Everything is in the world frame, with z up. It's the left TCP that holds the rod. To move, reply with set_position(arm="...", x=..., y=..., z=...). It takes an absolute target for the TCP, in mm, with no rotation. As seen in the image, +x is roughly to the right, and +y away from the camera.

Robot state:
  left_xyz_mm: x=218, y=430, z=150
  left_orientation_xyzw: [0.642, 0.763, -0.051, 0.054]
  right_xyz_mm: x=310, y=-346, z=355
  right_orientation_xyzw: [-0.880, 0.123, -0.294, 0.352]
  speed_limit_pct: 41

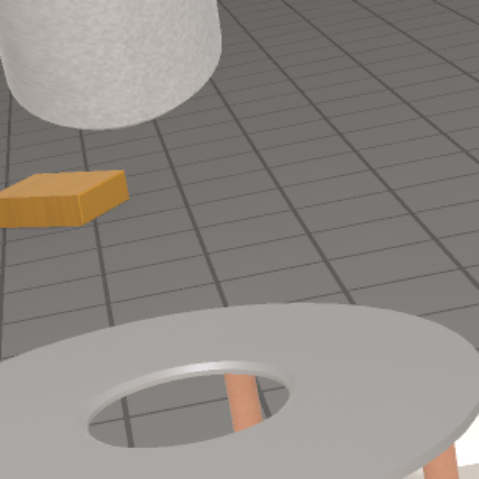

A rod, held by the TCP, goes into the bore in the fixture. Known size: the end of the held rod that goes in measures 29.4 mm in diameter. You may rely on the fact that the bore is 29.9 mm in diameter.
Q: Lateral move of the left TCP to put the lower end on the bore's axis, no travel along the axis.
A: set_position(arm="left", x=219, y=431, z=150)
